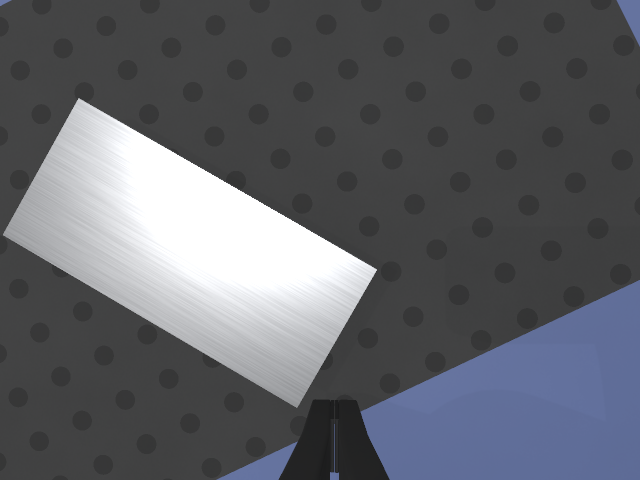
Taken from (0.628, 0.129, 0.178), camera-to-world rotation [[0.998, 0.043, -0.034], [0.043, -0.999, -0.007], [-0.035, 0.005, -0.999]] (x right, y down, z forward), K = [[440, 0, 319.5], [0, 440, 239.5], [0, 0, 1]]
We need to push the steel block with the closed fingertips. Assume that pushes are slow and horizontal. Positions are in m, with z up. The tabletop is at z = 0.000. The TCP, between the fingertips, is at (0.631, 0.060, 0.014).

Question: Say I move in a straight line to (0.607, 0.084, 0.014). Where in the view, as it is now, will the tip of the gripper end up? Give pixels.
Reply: (274, 356)

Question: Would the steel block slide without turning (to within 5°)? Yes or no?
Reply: Yes
